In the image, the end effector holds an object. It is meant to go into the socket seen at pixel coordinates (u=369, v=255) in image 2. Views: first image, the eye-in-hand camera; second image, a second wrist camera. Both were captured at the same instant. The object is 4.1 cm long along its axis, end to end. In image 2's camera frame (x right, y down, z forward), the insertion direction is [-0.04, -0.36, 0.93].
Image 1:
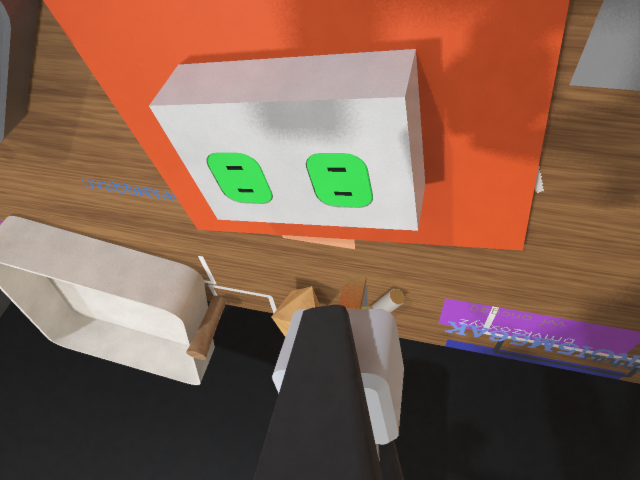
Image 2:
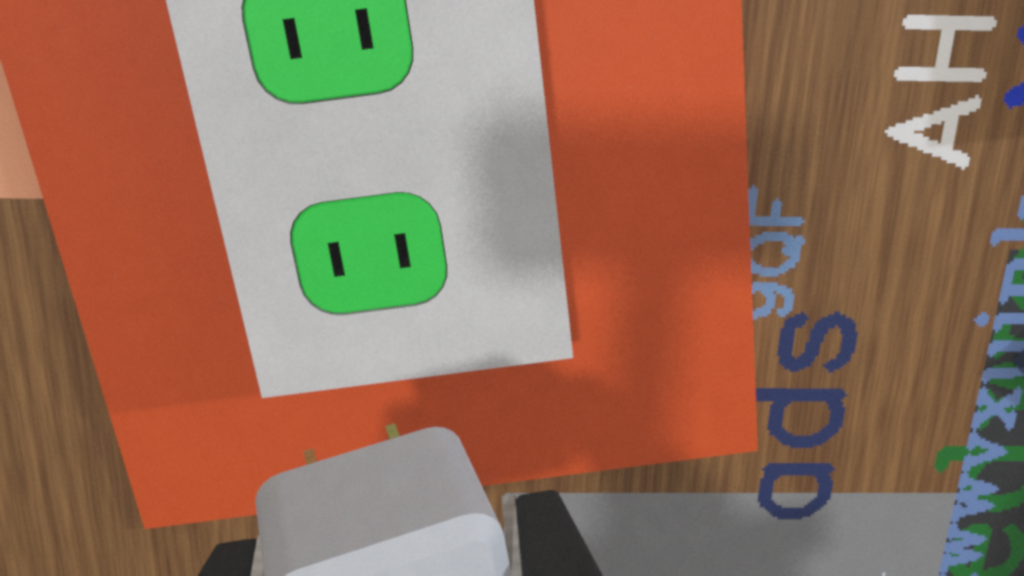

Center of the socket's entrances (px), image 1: [340, 182]
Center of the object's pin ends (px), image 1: [359, 292]
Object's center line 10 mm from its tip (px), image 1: [354, 317]
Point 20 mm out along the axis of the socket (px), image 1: [327, 224]
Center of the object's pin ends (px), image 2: [353, 452]
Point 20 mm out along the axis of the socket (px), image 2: [358, 293]
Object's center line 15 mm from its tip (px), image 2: [370, 510]
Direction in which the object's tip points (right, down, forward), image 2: [-0.29, -0.40, 0.87]
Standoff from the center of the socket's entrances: 45.1 mm
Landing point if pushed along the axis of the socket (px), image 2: [378, 333]
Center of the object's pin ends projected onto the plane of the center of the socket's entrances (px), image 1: [383, 185]

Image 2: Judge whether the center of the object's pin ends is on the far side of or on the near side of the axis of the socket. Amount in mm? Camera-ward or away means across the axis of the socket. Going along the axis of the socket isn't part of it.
15.5 mm to the far side

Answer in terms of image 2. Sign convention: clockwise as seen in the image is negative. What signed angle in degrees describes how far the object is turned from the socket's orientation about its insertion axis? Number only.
2.8

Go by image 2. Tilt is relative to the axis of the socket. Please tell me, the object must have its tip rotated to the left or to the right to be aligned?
To the right.

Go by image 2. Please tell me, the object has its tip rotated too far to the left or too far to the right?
Too far to the left.
